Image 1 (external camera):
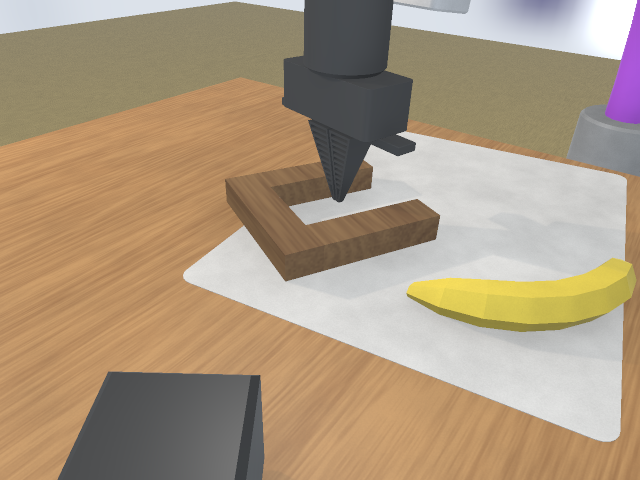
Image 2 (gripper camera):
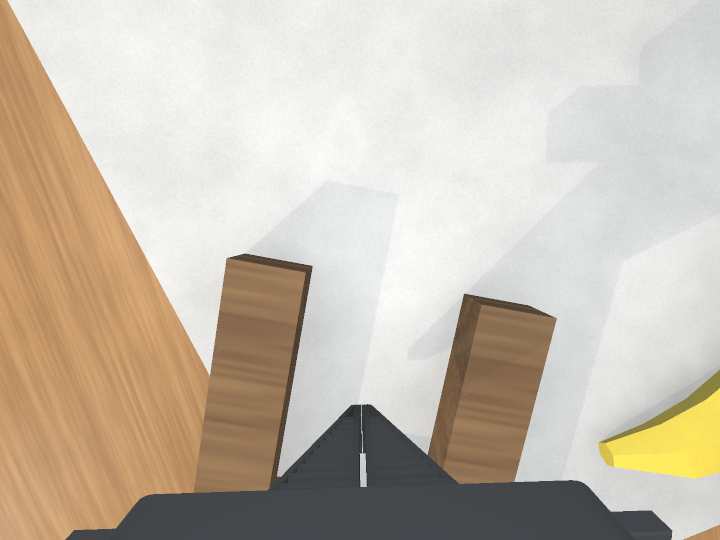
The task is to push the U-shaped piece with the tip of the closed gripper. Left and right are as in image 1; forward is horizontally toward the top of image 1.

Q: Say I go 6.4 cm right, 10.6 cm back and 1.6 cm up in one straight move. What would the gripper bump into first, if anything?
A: The U-shaped piece
